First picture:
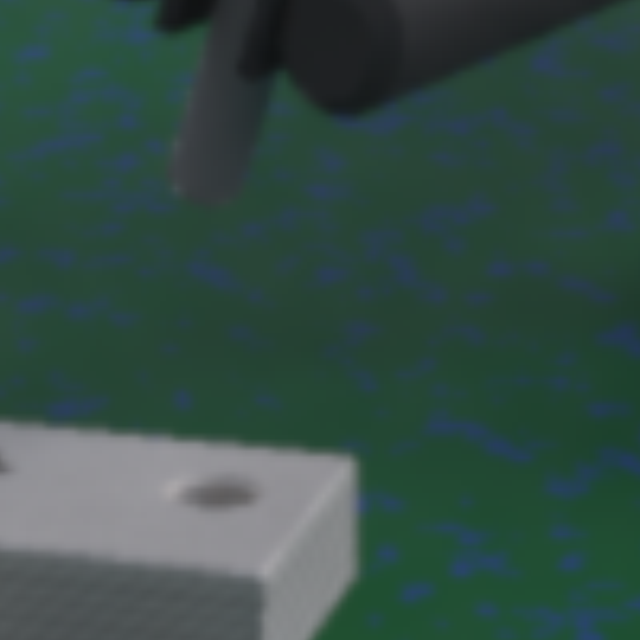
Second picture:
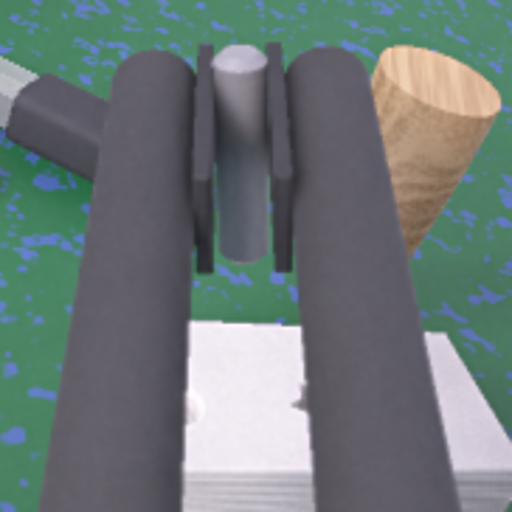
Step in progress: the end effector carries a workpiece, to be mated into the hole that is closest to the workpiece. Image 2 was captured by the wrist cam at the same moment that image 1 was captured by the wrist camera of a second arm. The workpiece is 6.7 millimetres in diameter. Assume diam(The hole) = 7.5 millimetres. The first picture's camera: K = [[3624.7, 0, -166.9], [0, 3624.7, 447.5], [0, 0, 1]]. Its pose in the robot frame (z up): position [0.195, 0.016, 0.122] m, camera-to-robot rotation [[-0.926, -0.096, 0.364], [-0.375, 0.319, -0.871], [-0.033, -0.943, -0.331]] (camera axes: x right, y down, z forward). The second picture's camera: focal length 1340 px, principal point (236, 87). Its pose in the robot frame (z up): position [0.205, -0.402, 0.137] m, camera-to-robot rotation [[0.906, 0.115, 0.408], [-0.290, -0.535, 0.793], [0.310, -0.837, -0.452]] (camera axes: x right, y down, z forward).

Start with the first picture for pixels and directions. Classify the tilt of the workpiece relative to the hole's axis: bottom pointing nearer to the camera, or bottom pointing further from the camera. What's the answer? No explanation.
Further
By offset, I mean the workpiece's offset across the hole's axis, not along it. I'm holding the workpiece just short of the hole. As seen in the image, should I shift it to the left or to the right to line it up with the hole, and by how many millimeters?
To the right, 1.2 mm
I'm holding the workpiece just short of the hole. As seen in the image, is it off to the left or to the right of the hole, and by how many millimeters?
To the left, 1.2 mm
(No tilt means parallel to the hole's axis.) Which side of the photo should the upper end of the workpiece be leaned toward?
The left.
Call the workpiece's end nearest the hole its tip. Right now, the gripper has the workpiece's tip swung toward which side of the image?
Left
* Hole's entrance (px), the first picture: (214, 490)
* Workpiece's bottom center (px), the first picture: (200, 193)
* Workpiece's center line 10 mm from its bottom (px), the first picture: (231, 91)
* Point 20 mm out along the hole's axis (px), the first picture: (215, 273)
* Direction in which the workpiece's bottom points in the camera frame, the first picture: [-0.20, 0.82, 0.53]
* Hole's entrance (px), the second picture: (175, 402)
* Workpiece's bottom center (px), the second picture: (243, 255)
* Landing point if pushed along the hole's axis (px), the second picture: (184, 404)
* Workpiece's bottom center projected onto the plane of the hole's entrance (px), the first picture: (200, 488)
